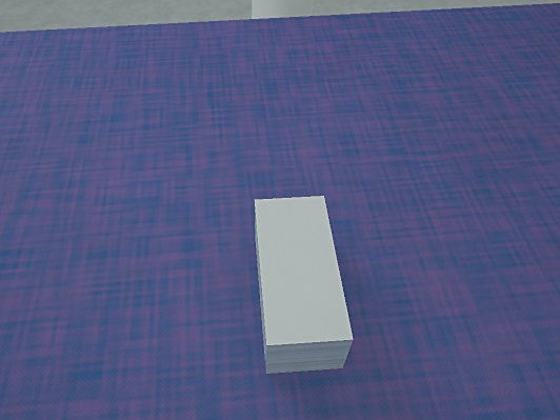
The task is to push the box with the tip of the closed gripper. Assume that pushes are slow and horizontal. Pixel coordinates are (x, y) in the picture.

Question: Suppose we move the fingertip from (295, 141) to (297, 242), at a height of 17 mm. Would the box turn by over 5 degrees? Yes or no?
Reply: No
